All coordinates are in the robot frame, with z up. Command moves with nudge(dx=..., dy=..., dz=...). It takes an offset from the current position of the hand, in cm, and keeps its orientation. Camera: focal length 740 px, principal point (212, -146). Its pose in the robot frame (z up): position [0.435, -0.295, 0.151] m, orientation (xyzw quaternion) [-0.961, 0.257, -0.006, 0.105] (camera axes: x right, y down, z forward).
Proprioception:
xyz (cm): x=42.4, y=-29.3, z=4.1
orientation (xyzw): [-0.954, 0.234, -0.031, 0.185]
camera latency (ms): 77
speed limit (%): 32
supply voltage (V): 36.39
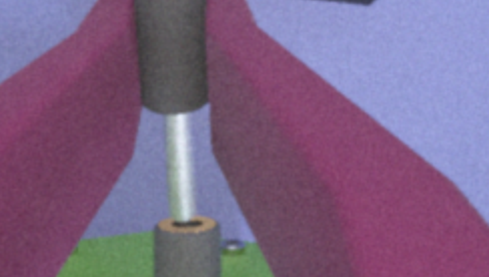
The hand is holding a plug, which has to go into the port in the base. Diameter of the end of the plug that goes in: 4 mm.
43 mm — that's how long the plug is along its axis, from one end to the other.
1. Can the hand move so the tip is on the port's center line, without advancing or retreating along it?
nudge(dx=0.0, dy=0.0, dz=-0.2)
